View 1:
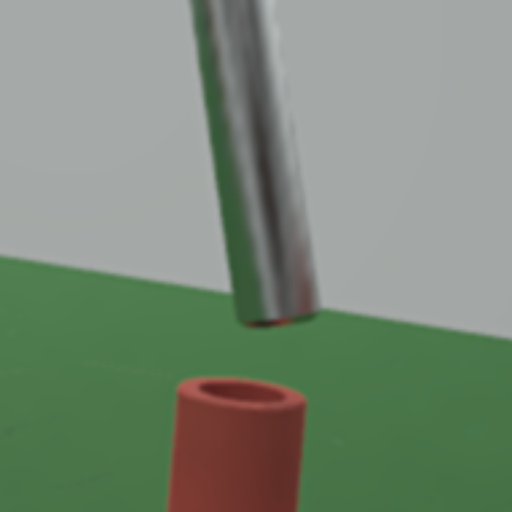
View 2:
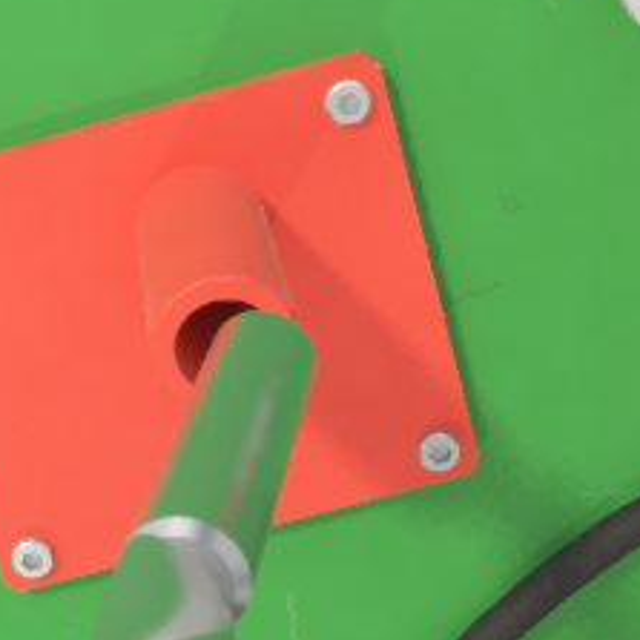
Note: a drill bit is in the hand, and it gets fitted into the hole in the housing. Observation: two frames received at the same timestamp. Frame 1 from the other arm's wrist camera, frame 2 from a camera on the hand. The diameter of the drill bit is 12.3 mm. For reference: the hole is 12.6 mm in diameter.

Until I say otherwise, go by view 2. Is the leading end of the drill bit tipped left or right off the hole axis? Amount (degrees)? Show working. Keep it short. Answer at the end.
Leading end at (265, 356)
50 mm back along its center line: (183, 581)
If it were straight, that would be at (324, 590)
The difference has a component of 136.2 px left
At about 11.23 px/mm, that's 136.2 / 11.23 = 12.1 mm
Its tail end leans asin(12.1 / 50) = 14° that way, so its leading end points right
Final answer: 14° right

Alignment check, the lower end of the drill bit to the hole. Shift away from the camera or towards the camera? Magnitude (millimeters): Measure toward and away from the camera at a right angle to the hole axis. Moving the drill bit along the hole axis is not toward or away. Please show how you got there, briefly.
View 2: leading end at (265, 356), hole at (226, 348)
View 1: leading end at (280, 323), hole at (242, 392)
Let g be the gap along the axis, d the offset away from view 2's camera, and s the offset to the right in view 2
s ≈ 4.2 mm
In view 2 it looks 1.7 mm out along the axis: 0.42 g + 0.91 d - 0.02 s = 1.7
In view 1 it looks 10.0 mm out along the axis: 0.98 g - 0.21 d - 0.02 s = 10.0
Solving: g = 9.7 mm, d = -2.5 mm
Final answer: 2.5 mm away

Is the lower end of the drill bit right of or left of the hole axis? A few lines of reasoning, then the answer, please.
Leading end at (265, 356), hole at (226, 348)
Gap along the axis ≈ 9.8 mm
Pushed straight in, it lands at (256, 321)
Its miss has a component of 35.3 px right
Scale that way ≈ 8.4 px/mm
Offset = 35.3 / 8.4 = 4.2 mm
Final answer: right
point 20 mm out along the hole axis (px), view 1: (254, 250)
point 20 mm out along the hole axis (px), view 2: (242, 423)
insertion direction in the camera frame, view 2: [0.00, -0.31, 0.95]
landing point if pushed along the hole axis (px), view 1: (274, 392)

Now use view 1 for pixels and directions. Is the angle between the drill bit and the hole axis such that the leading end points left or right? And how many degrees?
14° right

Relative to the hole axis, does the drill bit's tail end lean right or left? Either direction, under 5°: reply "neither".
left
